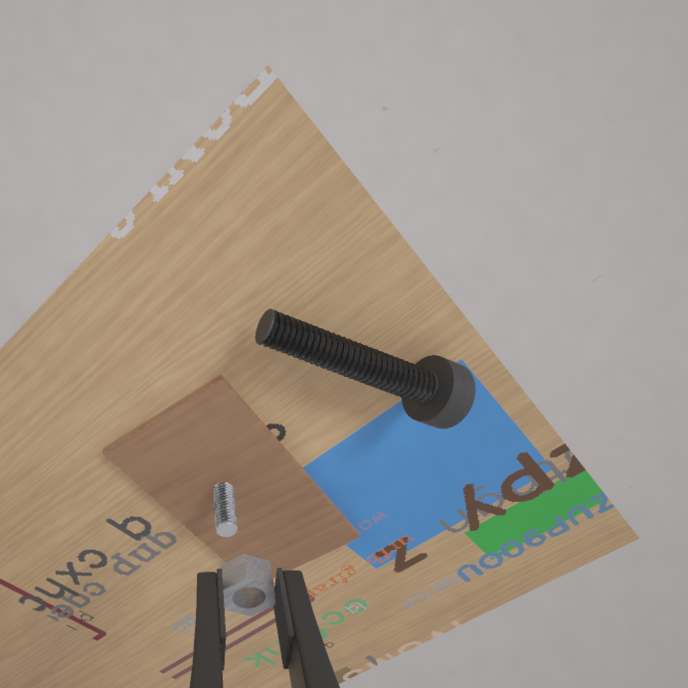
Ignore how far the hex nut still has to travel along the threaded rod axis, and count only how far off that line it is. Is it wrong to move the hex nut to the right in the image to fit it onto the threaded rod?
Yes

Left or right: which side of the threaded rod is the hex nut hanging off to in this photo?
right

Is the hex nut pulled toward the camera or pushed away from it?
pulled

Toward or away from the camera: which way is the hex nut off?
Toward the camera

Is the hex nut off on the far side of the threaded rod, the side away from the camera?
No
